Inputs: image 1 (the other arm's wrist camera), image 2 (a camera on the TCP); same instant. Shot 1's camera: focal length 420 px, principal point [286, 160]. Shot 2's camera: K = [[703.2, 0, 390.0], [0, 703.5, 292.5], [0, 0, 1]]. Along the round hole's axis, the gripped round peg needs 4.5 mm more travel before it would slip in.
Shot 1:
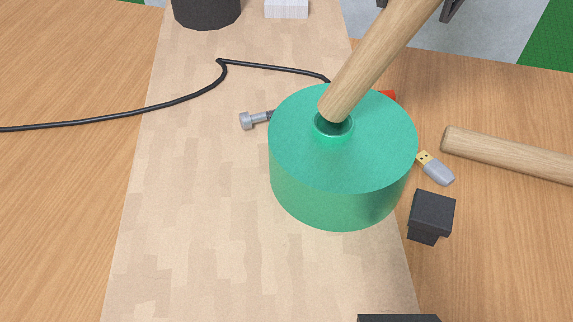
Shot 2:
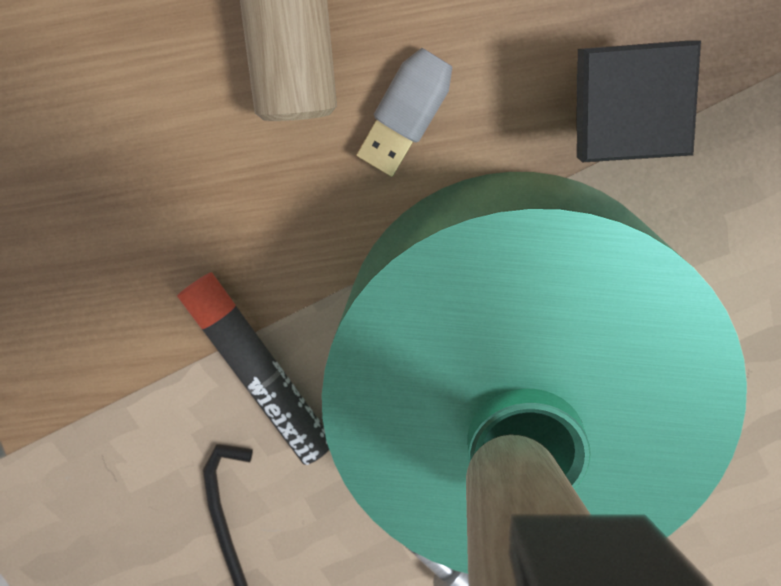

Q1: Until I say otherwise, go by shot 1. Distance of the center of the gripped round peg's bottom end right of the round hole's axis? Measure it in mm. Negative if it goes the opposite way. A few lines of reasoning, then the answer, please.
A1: Leading end at [330, 110], round hole at [333, 121]
Gap along the axis ≈ 4.5 mm
Pushed straight in, it lands at [330, 115]
Its miss has a component of 3.6 px left
Scale that way ≈ 1.43 px/mm
Offset = 3.6 / 1.43 = 2.5 mm
Final answer: -2.5
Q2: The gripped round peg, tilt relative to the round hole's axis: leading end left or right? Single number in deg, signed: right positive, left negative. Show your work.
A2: Leading end at [330, 110]
50 mm back along its center line: [367, 63]
If it were straight, that would be at [337, 51]
The difference has a component of 30.6 px right
At about 1.67 px/mm, that's 30.6 / 1.67 = 18.3 mm
Its back end leans asin(18.3 / 50) = 21° that way, so its leading end points left
Final answer: -21
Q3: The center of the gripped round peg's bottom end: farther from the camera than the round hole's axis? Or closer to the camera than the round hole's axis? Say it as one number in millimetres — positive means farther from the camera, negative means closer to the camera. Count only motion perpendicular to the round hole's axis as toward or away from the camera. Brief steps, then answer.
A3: Shot 1: leading end at [330, 110], round hole at [333, 121]
Shot 2: leading end at [512, 480], round hole at [529, 457]
Let g be the gap along the axis, d the offset away from shot 1's camera, and s the offset to the right in shot 1
s ≈ -2.5 mm
In shot 1 it looks 6.8 mm out along the axis: 0.7 g + 0.72 d = 6.8
In shot 2 it looks -5.0 mm across the axis (right is positive): -1.0 d - 0.03 s = -5.0
Solving: g = 4.5 mm, d = 5.1 mm
Final answer: 5.1
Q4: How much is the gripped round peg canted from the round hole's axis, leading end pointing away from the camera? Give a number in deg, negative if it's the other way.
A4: 4
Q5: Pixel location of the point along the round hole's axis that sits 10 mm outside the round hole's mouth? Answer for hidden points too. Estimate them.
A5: [334, 110]
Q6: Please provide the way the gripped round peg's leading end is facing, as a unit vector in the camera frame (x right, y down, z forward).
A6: [-0.36, 0.48, 0.80]
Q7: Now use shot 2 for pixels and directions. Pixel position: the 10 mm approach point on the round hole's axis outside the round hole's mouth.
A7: [534, 481]
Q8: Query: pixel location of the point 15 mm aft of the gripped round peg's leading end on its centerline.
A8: [517, 496]
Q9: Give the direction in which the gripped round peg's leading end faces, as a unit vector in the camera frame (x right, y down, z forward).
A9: [0.10, 0.04, 0.99]
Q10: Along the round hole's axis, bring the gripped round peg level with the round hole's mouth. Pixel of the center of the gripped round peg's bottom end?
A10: [510, 469]
